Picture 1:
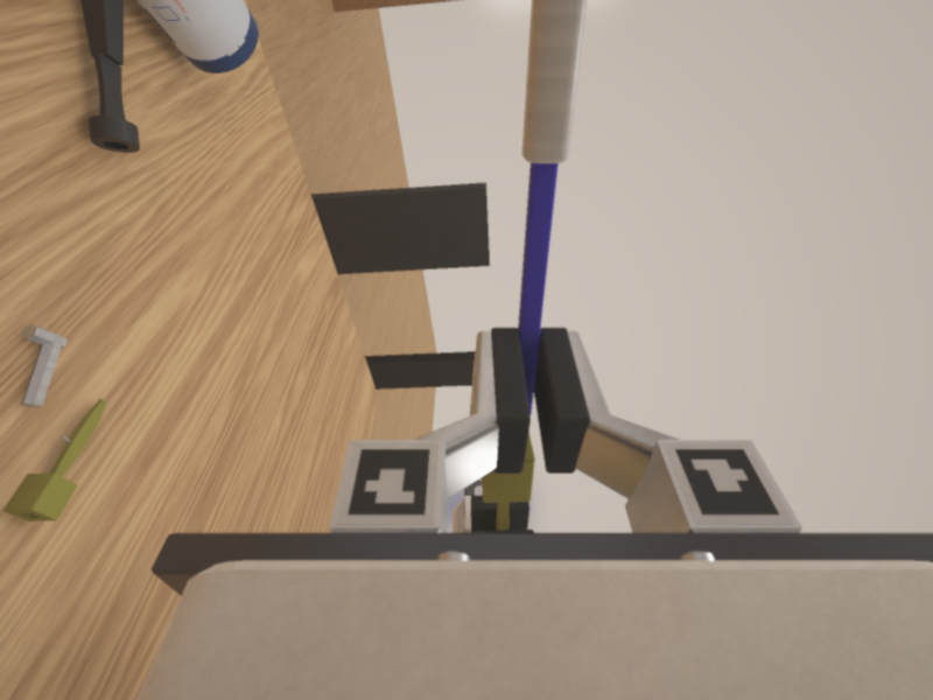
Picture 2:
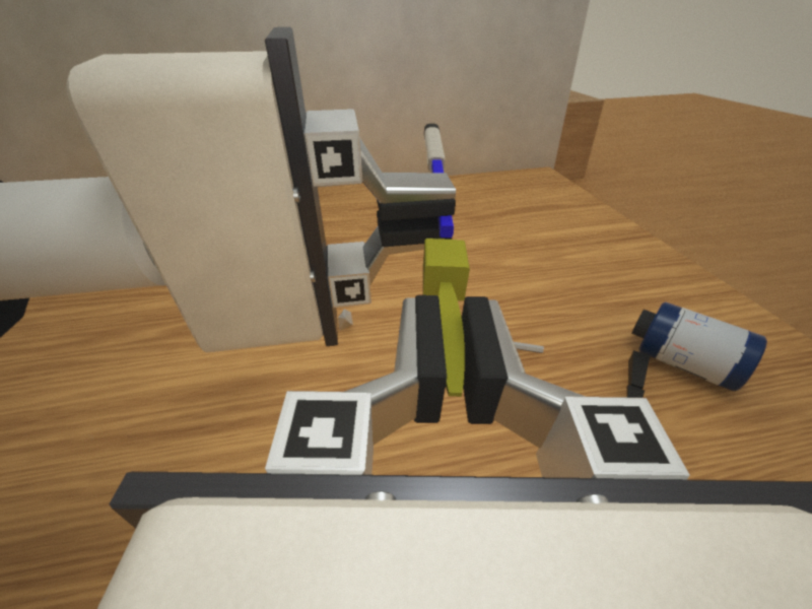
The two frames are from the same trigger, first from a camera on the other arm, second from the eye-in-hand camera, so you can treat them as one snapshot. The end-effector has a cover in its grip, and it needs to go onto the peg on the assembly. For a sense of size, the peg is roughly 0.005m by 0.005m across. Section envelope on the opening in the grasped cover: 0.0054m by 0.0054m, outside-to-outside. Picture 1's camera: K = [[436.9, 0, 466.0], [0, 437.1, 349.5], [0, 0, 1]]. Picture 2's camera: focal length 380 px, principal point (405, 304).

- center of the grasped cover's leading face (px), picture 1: (507, 443)
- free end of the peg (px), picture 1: (521, 410)
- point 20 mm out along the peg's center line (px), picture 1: (517, 461)
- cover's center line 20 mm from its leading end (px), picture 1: (504, 491)
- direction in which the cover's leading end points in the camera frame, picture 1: [-0.01, -0.85, -0.53]
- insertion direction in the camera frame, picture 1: [0.00, -0.84, -0.55]
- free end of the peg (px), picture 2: (446, 231)
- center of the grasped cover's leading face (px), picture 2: (443, 255)
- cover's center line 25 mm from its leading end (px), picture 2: (447, 301)
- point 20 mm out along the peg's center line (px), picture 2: (451, 262)
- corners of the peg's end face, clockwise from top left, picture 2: (440, 225), (454, 225), (453, 237), (439, 237)
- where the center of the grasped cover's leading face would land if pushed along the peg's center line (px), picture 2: (441, 239)
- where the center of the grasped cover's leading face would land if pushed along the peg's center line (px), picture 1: (509, 414)
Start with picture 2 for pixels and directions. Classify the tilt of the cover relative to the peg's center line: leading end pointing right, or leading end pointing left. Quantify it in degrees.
1.3° right
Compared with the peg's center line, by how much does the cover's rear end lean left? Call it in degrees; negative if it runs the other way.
1.3
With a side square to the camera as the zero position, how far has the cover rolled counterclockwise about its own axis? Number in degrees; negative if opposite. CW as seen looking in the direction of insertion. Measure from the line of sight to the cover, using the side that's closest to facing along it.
-9.8
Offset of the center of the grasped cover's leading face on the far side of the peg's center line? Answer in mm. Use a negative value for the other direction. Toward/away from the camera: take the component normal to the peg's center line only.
3.2
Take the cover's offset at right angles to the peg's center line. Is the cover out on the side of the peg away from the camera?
Yes
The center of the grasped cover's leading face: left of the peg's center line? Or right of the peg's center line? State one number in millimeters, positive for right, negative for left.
-2.6
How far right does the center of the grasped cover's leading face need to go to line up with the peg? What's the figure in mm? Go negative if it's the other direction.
2.6
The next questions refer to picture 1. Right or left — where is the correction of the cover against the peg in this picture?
Right
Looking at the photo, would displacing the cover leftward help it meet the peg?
No
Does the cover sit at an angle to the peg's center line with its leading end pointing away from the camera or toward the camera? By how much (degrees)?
1.3° away
